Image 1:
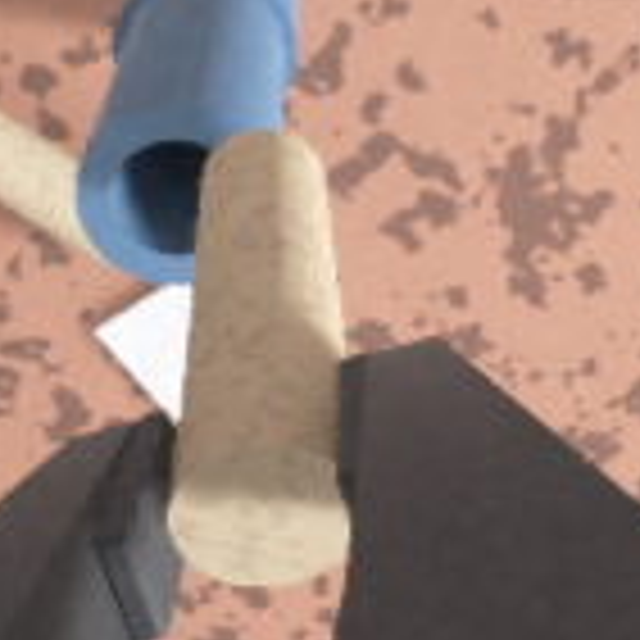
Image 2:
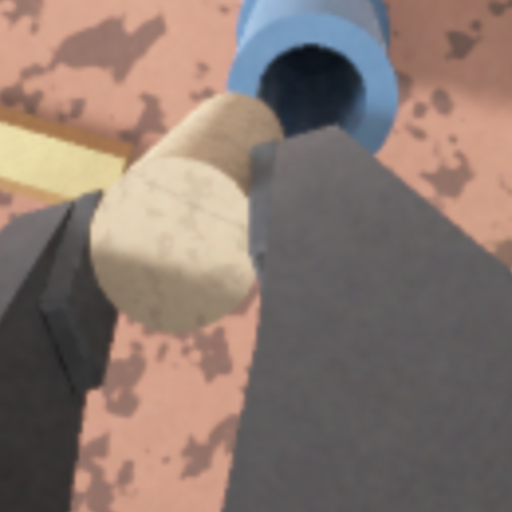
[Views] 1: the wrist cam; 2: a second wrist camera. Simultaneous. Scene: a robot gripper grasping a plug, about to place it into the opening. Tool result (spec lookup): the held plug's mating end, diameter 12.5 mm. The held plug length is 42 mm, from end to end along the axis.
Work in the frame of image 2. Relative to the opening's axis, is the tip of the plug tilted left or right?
Right

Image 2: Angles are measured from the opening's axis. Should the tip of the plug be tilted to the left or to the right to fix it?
The tip should be tilted to the left.

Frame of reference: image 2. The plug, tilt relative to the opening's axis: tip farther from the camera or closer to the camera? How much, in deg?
6° farther

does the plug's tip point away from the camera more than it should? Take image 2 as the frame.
yes

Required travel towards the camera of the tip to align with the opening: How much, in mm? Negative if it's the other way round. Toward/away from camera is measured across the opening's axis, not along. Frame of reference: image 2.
+6

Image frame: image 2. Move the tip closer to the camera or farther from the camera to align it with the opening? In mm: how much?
6 mm closer
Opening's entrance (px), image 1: (177, 198)
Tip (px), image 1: (263, 180)
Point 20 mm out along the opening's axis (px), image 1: (156, 305)
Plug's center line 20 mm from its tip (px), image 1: (265, 310)
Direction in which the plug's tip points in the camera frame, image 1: [-0.08, -0.47, 0.88]
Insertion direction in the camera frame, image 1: [-0.06, -0.38, 0.92]
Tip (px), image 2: (233, 143)
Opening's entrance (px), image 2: (311, 98)
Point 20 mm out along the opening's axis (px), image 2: (310, 146)
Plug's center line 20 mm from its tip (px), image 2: (211, 181)
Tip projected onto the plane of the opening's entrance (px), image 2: (236, 132)
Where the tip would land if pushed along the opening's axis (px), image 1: (264, 159)

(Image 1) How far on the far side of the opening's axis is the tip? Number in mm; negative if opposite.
-6

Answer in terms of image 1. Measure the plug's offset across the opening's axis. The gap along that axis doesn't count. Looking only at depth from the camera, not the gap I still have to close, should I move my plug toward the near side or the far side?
Toward the far side.
